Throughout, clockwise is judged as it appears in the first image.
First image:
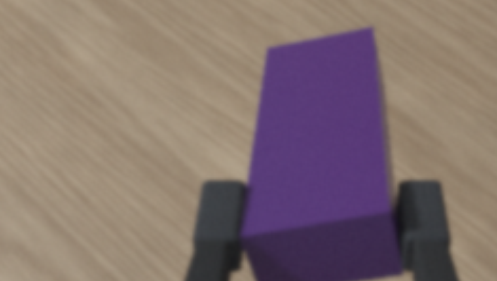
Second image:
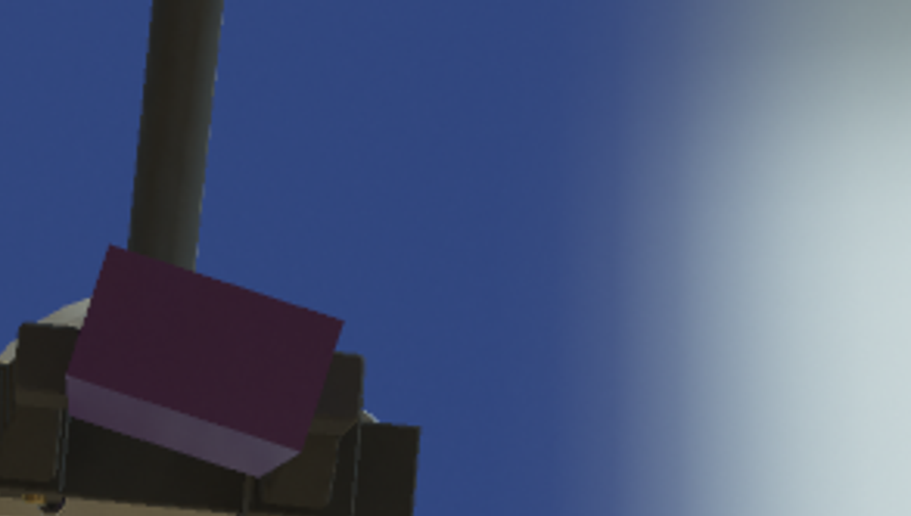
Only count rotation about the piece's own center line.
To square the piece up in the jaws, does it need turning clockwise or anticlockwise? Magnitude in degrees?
clockwise, 13 degrees

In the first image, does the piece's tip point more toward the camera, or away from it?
away

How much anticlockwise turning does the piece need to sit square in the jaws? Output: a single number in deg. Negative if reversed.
-13

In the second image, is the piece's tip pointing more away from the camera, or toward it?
toward
